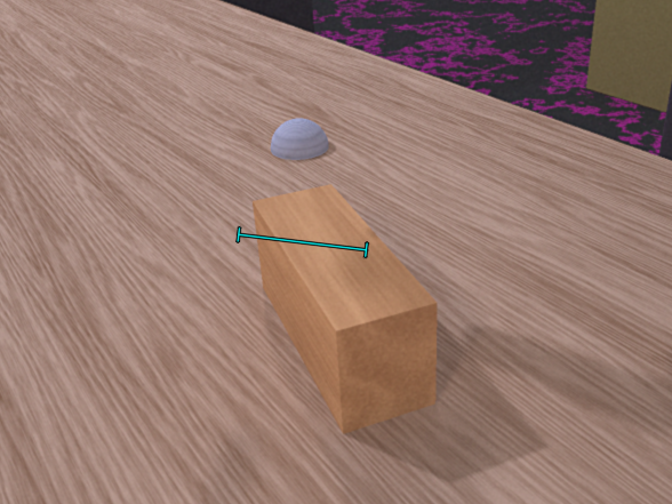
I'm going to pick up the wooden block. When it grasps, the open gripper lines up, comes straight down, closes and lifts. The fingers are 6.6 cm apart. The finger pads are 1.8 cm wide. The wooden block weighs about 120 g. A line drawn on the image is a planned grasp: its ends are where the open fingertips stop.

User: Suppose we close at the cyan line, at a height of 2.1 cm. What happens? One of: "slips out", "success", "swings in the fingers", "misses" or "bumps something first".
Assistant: slips out
